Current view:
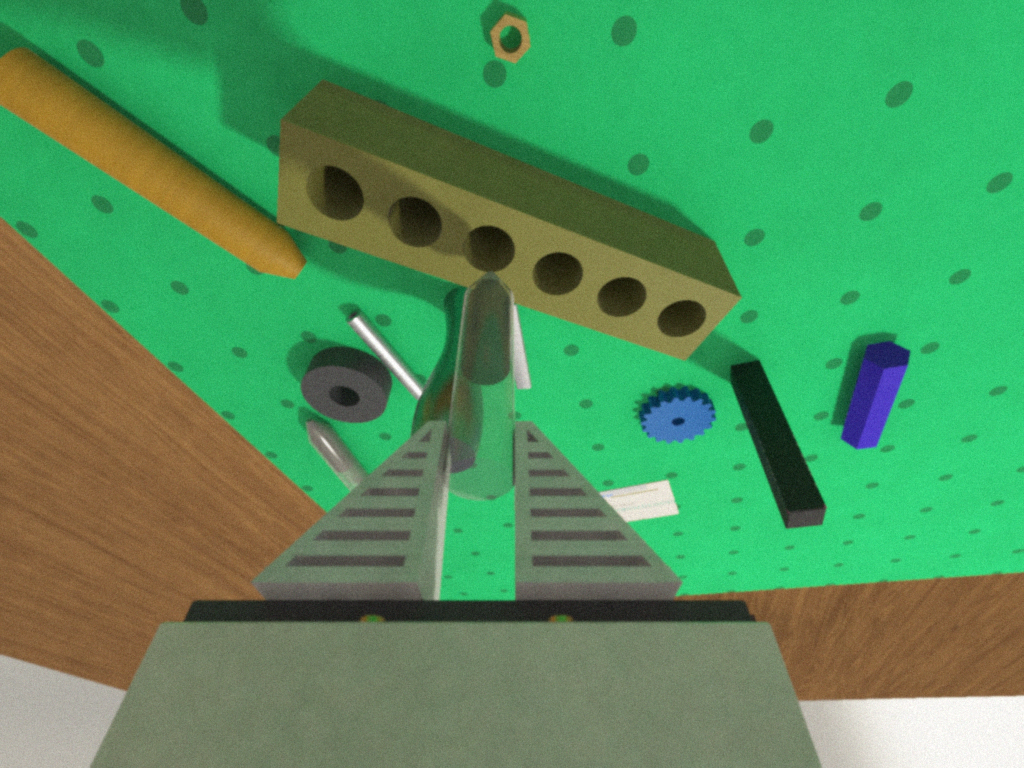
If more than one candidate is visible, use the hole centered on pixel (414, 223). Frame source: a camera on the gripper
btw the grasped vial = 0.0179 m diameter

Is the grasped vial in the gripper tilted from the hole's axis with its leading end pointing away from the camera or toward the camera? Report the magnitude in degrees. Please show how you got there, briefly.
If it were straight, the grasped vial would be seen about 34° from end-on
It's seen about 32° from end-on
Its rear end leans 34 - 32 = 2° toward the camera, so its leading end points away from the camera
Final answer: away, 2 deg
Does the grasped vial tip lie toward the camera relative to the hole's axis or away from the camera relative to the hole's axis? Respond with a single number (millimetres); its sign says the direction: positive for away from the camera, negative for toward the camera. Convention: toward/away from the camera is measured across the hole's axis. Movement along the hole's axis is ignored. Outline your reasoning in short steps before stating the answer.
Leading end at [490, 276], hole at [414, 223]
Gap along the axis ≈ 9.9 mm
Pushed straight in, it lands at [492, 262]
Its miss has a component of 17.6 px away from the camera
Scale that way ≈ 2.28 px/mm
Offset = 17.6 / 2.28 = 7.7 mm
Final answer: 7.7
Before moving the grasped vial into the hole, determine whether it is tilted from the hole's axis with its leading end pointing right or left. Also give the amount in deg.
left, 1 deg
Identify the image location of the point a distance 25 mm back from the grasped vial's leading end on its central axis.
[488, 314]
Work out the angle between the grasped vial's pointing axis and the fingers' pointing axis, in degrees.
0 deg
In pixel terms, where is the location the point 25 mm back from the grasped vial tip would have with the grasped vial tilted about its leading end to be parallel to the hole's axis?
[485, 317]
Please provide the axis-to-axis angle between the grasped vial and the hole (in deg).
3 deg
